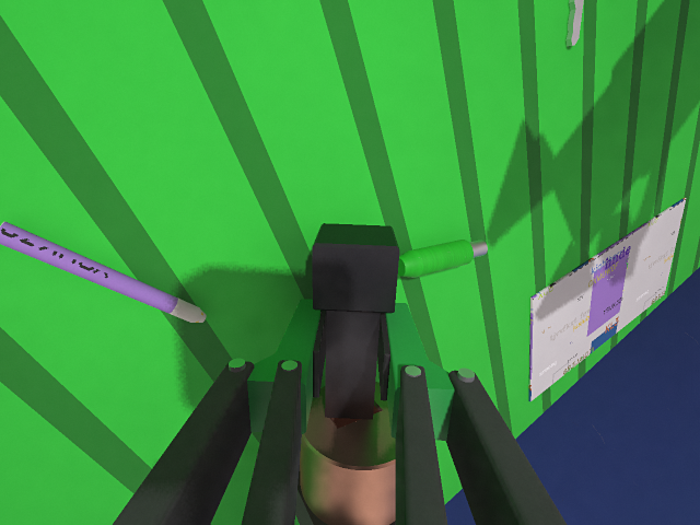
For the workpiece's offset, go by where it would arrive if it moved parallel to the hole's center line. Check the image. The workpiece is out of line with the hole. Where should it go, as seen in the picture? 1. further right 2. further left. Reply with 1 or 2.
1

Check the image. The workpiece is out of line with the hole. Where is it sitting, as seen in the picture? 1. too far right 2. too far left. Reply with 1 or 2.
2

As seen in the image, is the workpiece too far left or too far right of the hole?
Too far left

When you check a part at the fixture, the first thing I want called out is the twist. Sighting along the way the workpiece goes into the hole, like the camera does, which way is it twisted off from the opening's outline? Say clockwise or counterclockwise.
clockwise

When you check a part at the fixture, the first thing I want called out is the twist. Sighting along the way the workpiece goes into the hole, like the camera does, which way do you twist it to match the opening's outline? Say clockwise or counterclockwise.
counterclockwise

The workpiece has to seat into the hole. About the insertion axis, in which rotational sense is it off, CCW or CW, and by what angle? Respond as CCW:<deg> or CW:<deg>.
CW:31
